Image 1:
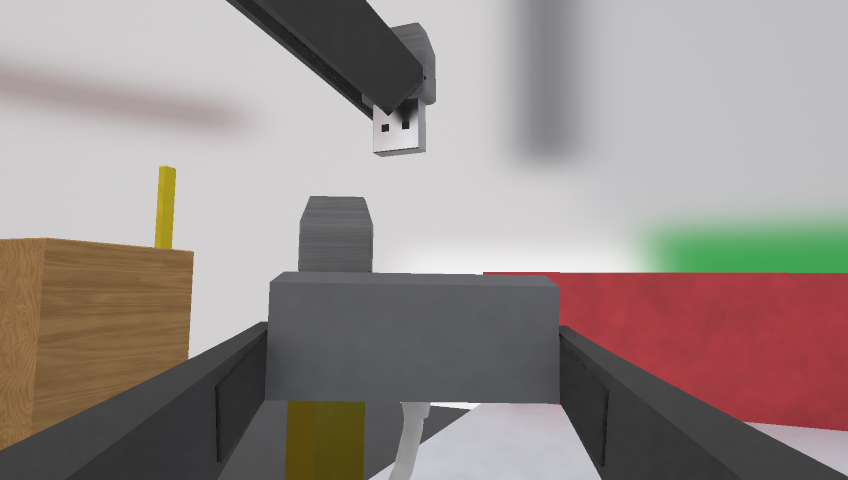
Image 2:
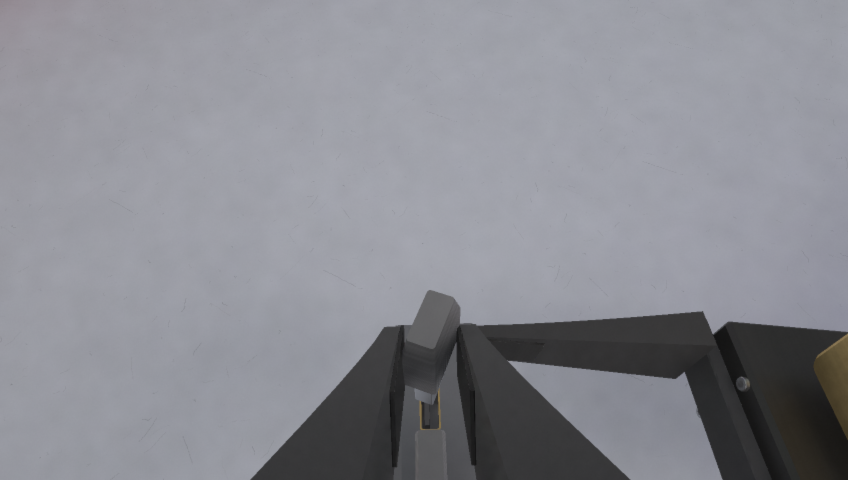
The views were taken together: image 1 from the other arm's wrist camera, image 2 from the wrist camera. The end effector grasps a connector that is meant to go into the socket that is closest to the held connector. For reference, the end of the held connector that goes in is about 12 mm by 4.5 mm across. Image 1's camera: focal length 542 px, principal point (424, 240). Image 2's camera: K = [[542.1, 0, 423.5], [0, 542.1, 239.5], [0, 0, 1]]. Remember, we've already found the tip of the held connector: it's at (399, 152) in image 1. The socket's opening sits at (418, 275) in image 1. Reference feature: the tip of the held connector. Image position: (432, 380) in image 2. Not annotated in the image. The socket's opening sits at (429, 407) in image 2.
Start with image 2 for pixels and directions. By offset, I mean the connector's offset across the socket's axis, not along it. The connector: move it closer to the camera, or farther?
Farther
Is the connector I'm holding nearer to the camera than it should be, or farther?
It's nearer than it should be.
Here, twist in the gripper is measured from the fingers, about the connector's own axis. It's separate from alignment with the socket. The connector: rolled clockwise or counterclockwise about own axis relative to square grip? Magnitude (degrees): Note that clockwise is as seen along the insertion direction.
clockwise, 22°
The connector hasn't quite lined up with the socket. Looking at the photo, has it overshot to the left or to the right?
It has overshot to the right.
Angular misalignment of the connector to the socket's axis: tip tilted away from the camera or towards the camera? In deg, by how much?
away, 1°
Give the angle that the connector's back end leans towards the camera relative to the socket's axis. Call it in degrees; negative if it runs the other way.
1
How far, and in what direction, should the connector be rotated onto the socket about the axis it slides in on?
22 degrees counterclockwise
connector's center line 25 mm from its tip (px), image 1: (398, 51)
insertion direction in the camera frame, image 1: [-0.01, 1.00, -0.10]
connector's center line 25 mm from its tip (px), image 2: (431, 329)
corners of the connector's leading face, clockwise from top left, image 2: (432, 355), (449, 361), (432, 405), (414, 399)
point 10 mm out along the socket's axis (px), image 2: (429, 393)
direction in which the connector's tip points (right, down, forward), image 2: [0.02, 0.62, 0.79]
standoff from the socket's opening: 28.8 mm
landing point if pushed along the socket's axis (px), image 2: (434, 424)
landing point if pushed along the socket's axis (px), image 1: (397, 274)
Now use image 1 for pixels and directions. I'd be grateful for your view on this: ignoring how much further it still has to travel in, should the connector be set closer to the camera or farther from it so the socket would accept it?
farther
